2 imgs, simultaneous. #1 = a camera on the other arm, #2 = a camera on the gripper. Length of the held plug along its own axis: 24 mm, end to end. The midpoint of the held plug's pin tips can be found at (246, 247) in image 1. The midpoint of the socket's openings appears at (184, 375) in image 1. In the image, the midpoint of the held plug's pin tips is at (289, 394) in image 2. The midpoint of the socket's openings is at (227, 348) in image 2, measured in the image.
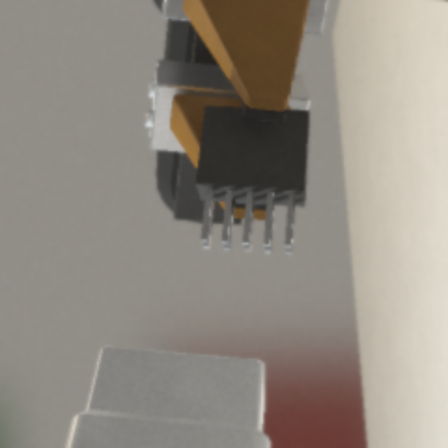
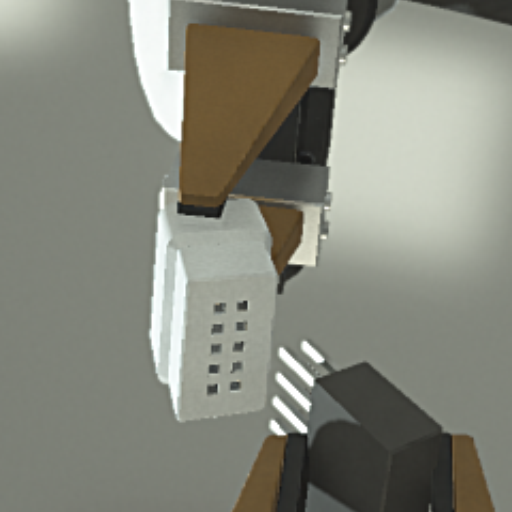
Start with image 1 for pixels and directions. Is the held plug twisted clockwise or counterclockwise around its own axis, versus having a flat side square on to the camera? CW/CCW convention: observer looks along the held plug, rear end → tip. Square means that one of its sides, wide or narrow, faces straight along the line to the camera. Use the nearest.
Clockwise

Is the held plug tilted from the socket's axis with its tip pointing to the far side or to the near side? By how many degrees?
Far side, 19 degrees

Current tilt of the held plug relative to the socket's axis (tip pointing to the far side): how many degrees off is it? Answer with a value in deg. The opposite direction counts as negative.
19

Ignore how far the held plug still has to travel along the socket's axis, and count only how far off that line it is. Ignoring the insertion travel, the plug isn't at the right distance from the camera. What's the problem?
It's too close to the camera.

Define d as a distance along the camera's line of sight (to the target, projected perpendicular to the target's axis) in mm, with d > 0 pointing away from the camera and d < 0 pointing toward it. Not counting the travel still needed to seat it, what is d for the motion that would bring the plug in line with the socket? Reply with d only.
4.3

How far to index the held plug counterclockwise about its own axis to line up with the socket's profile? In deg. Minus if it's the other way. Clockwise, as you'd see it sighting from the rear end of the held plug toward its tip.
2

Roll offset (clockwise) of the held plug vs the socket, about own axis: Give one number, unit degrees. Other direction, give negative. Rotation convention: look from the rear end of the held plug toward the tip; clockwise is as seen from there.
2

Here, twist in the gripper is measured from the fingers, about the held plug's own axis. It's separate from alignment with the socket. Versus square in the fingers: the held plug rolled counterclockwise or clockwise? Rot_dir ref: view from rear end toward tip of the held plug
Clockwise

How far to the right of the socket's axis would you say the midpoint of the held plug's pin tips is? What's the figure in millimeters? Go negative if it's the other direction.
7.1

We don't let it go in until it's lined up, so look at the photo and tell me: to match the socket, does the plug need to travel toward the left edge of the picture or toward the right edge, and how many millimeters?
Toward the left edge, 7.1 mm
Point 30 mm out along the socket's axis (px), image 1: (208, 221)
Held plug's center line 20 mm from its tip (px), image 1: (256, 139)
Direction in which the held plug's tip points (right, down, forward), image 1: [-0.11, 0.89, -0.45]
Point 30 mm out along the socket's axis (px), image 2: (270, 488)
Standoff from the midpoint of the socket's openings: 22.4 mm
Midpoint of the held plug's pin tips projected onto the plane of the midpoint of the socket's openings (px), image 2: (254, 302)
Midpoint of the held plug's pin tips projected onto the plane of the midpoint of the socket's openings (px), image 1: (233, 368)

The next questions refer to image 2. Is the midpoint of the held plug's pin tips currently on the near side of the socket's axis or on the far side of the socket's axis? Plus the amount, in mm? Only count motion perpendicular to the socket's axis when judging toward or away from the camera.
Near side, 5.8 mm

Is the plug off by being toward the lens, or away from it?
Toward the lens, 5.8 mm.
